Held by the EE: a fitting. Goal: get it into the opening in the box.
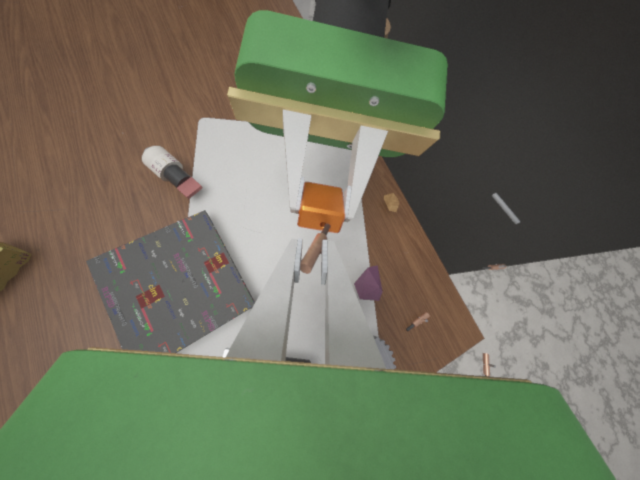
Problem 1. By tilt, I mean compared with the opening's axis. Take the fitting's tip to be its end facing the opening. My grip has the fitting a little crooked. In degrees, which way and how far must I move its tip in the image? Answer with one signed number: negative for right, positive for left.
18.7°
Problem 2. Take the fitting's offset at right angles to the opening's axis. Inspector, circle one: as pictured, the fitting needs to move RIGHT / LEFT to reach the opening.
Left
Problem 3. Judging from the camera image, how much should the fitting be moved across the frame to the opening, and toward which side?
2.8 mm toward the left
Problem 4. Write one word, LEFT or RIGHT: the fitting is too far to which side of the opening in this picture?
RIGHT
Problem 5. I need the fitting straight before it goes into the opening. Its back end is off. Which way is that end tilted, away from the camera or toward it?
Toward the camera.
